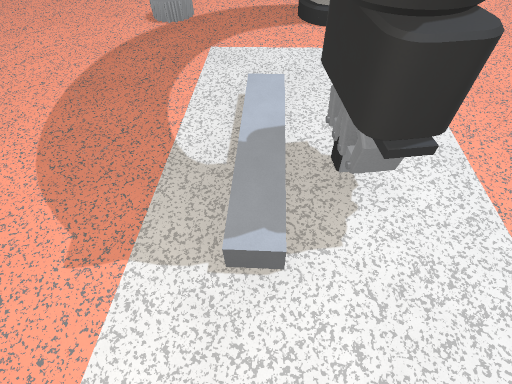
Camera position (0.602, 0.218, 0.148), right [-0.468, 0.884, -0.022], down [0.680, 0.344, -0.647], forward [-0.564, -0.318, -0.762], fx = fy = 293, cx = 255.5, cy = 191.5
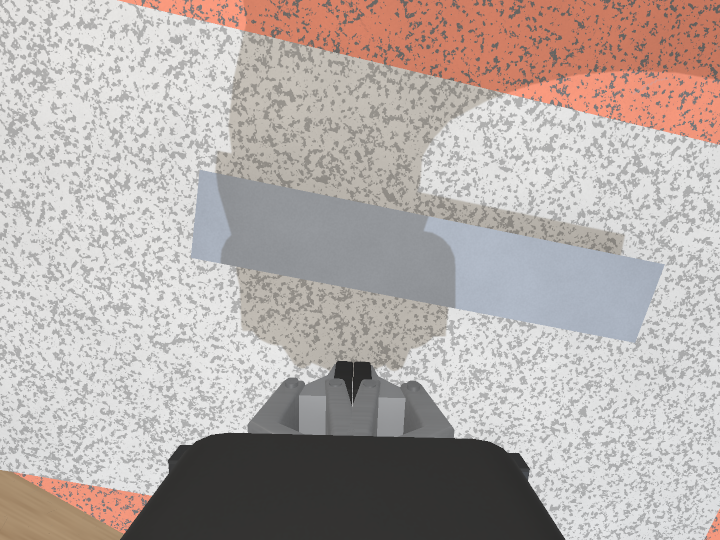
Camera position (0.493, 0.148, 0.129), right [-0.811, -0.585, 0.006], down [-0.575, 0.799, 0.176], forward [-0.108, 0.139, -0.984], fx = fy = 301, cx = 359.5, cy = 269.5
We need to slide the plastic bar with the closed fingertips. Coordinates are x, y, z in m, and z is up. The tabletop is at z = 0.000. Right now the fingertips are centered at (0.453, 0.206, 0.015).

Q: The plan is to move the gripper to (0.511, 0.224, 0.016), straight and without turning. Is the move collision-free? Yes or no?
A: Yes

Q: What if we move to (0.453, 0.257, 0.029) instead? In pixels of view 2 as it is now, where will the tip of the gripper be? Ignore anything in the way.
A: (278, 503)

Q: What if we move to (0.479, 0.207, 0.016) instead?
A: (299, 356)
